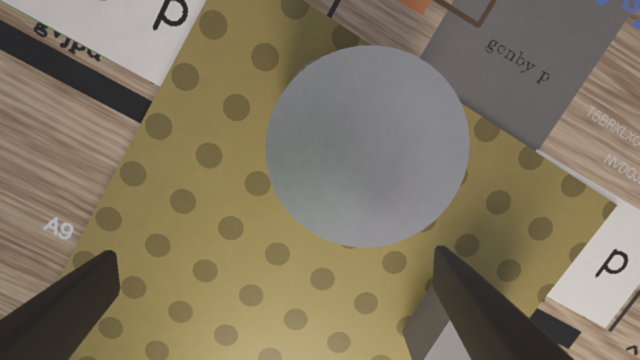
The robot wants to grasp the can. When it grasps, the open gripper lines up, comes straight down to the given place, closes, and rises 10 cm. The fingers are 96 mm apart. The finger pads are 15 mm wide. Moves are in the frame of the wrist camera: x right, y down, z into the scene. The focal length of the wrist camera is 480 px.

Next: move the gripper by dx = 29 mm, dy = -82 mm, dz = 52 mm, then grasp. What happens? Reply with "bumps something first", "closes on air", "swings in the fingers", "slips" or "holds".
slips
